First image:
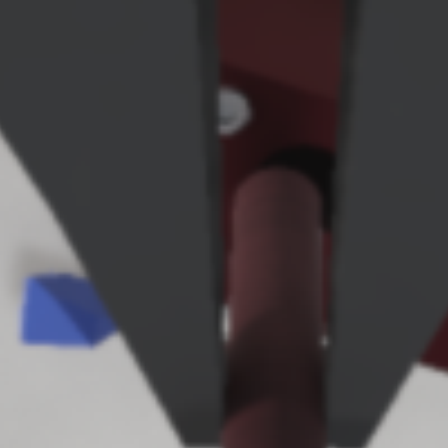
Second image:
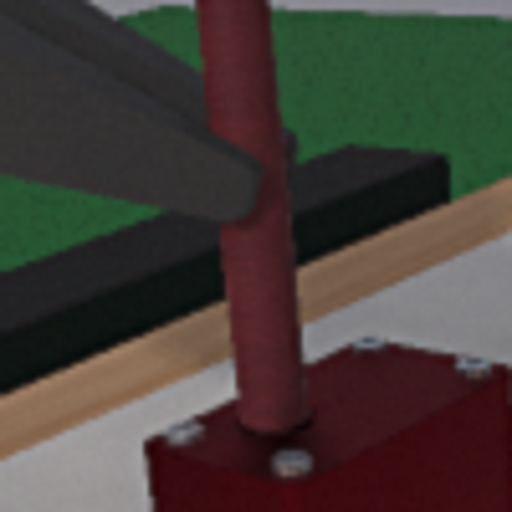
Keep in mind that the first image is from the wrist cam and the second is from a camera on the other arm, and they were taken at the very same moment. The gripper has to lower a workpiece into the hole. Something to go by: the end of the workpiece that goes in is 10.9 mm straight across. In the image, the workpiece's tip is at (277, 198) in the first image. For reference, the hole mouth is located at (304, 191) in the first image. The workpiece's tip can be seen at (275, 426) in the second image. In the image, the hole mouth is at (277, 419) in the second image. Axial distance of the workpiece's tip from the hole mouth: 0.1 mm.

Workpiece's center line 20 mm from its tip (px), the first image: (276, 288)
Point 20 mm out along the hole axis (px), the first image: (305, 281)
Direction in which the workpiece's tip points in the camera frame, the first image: [0.00, -0.63, 0.78]
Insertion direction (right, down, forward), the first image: [0.00, -0.63, 0.78]
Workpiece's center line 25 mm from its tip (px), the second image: (260, 274)
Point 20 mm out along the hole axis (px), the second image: (266, 299)
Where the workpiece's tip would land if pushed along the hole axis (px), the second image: (275, 427)
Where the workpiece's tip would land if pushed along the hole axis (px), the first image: (277, 197)

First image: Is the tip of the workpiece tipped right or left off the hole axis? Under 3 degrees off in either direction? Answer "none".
none

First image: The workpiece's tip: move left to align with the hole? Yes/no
No

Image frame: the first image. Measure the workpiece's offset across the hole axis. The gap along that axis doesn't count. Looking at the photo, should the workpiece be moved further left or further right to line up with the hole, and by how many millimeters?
Further right, 3 mm

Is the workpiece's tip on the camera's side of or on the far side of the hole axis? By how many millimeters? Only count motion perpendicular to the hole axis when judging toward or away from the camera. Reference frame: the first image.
1 mm to the far side
